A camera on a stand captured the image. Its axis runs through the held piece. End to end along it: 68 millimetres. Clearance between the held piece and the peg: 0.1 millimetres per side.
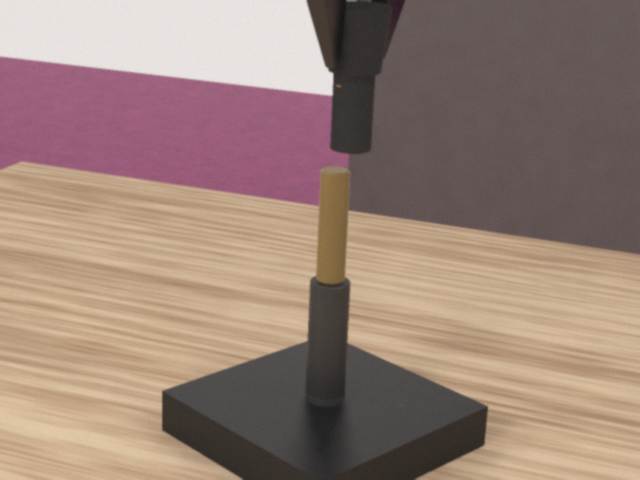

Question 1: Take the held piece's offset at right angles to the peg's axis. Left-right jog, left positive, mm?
7 mm
